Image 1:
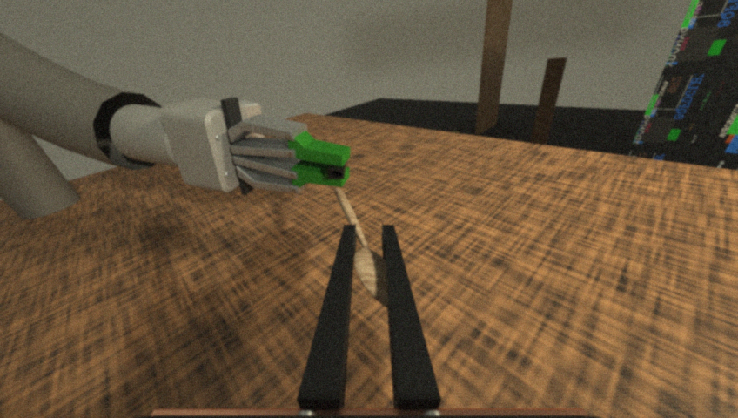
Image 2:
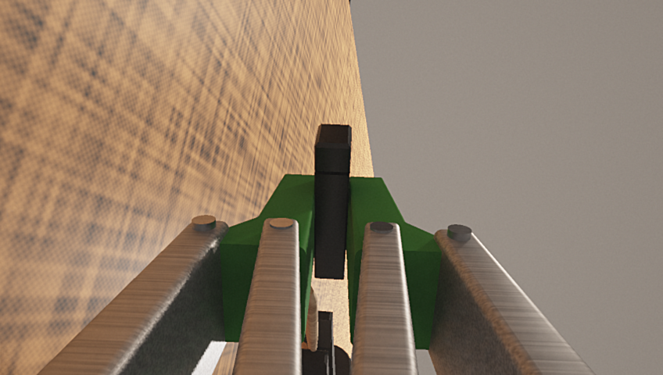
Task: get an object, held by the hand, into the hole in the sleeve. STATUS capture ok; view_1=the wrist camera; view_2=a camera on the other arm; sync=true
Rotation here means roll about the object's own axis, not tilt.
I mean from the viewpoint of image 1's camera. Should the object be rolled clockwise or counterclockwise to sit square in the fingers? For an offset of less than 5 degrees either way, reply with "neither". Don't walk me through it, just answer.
Counterclockwise

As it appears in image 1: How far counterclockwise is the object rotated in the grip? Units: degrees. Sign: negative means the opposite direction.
-32

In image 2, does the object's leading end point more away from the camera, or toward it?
Toward

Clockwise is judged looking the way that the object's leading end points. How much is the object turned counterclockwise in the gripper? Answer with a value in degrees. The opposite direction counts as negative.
-32
